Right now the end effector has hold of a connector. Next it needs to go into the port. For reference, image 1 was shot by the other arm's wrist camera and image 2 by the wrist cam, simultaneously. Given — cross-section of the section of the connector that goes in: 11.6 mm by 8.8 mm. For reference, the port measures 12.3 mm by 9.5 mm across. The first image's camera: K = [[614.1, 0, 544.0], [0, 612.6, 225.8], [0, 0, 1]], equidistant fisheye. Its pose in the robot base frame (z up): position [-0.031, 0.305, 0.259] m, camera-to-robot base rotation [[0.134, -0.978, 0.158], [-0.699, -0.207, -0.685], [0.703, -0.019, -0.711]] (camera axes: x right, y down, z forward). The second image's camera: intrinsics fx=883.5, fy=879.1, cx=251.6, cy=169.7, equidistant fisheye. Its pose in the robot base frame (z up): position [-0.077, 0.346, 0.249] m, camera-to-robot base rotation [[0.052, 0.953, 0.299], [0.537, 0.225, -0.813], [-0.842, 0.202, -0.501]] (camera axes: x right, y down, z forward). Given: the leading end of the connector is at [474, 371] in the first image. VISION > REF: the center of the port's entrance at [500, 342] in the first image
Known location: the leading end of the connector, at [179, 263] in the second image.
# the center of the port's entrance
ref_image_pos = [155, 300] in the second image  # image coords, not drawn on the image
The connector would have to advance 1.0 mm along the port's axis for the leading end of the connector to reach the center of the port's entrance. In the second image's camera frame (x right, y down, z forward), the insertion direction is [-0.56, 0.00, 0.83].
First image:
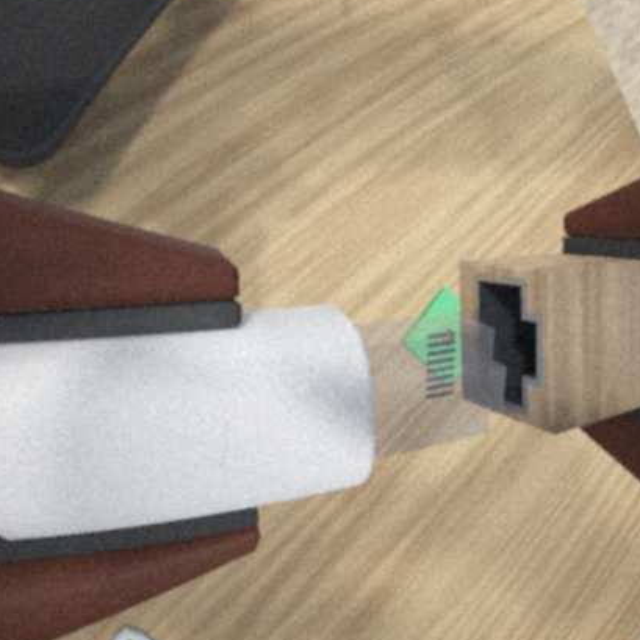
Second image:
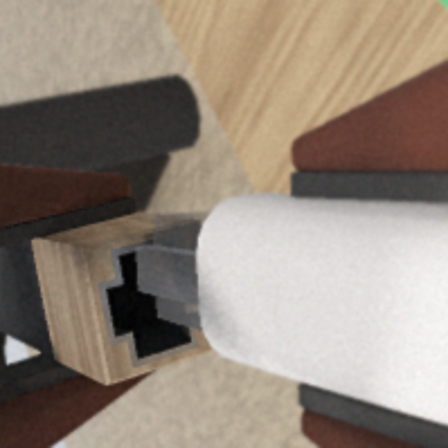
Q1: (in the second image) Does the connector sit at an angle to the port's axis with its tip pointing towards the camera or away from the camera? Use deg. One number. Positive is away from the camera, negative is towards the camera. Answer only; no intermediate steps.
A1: 0.0
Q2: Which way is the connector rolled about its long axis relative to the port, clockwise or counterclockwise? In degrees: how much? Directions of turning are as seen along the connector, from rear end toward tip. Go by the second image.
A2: Clockwise, 7.7°
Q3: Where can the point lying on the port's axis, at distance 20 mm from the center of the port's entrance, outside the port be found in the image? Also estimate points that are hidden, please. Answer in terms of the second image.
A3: [255, 325]
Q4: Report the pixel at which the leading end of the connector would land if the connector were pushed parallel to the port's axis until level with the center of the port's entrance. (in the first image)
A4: [482, 370]
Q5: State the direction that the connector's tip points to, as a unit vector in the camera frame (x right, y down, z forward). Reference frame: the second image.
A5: [-0.56, 0.00, 0.83]
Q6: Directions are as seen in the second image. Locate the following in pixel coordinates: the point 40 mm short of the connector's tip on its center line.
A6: [437, 306]
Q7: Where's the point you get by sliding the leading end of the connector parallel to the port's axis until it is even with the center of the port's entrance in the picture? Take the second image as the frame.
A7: [174, 263]
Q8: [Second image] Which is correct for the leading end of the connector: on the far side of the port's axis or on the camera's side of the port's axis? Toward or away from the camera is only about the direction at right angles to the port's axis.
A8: Far side
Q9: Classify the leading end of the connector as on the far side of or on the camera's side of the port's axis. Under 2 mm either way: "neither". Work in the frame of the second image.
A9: neither
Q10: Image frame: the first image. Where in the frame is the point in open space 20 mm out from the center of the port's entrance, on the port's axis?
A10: [314, 369]
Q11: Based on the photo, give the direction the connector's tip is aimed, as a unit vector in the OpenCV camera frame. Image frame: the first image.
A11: [0.75, -0.02, 0.66]
